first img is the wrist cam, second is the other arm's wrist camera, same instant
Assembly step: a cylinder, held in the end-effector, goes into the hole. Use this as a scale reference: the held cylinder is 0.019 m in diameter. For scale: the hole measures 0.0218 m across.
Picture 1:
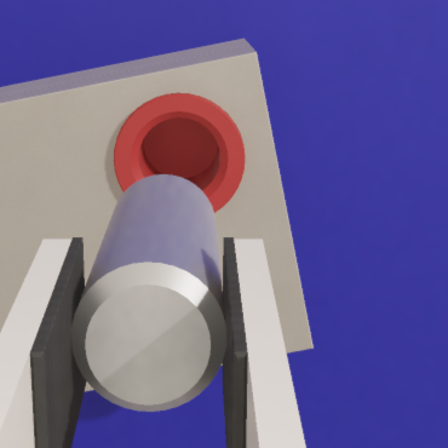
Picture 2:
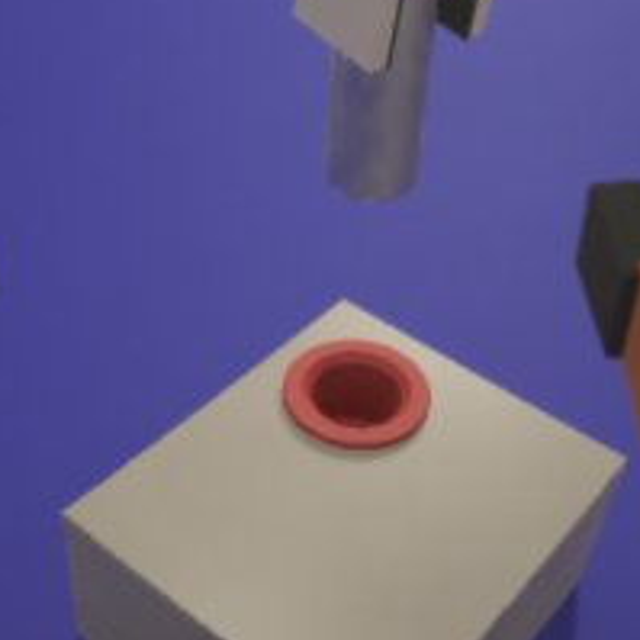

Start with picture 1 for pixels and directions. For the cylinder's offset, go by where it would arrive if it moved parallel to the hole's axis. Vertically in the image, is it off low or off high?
High
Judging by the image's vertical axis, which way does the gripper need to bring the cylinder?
Down
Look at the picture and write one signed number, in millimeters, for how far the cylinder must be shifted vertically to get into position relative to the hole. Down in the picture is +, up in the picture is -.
+2.5 mm
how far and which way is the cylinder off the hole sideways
1.7 mm left
